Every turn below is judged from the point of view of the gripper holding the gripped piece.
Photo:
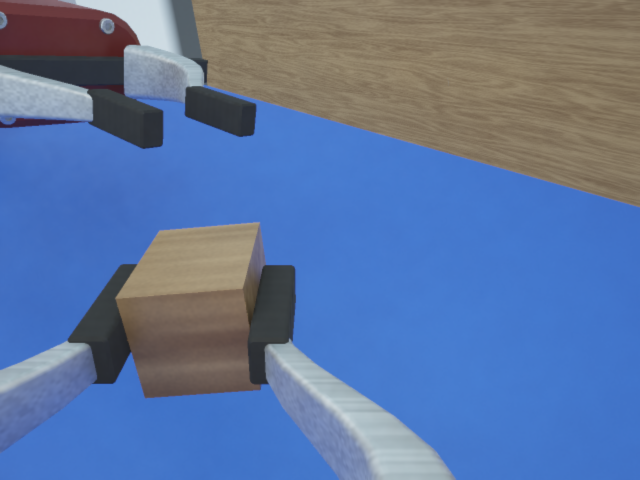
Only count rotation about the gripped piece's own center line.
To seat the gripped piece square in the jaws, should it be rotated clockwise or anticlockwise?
Clockwise
